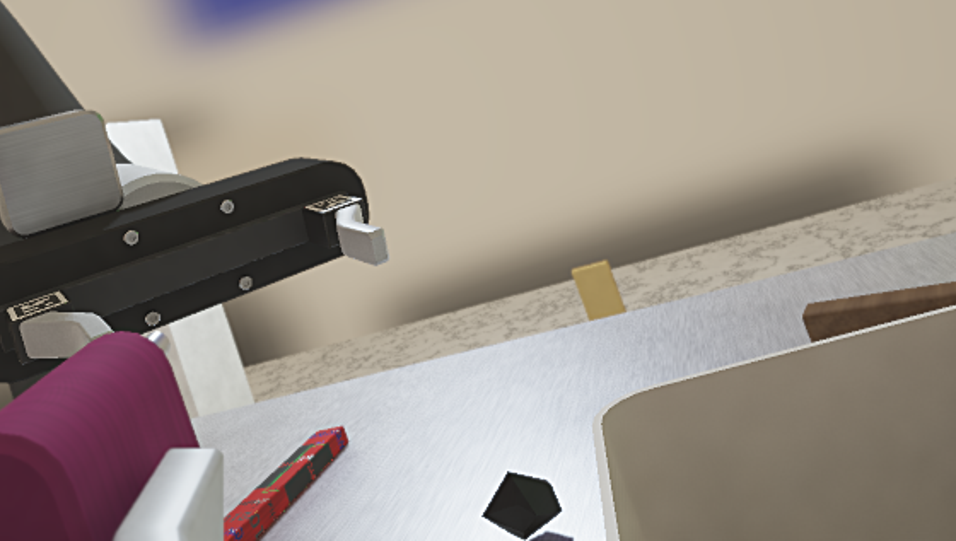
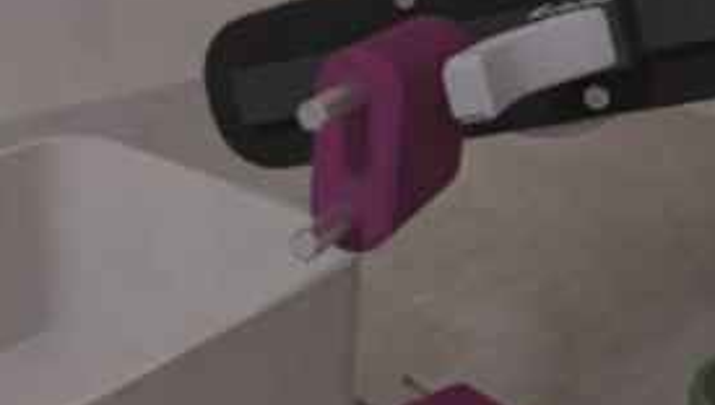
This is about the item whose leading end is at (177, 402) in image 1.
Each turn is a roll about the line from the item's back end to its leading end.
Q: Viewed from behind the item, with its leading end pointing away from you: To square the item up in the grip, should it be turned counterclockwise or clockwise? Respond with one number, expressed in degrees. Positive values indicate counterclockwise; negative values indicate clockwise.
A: -19
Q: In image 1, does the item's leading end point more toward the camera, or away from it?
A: Away
